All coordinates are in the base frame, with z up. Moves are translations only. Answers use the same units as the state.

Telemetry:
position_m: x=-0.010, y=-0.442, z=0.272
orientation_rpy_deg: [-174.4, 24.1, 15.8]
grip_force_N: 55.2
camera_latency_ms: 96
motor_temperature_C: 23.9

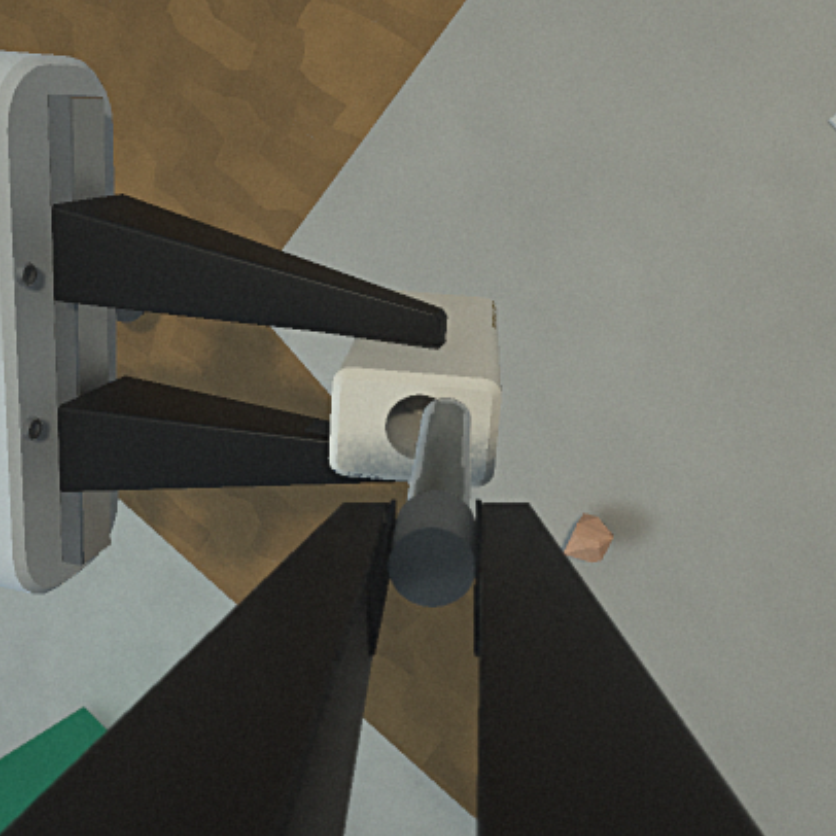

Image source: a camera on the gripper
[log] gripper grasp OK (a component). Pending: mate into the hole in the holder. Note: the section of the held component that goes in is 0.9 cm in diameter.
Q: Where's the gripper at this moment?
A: x=-0.010, y=-0.442, z=0.272
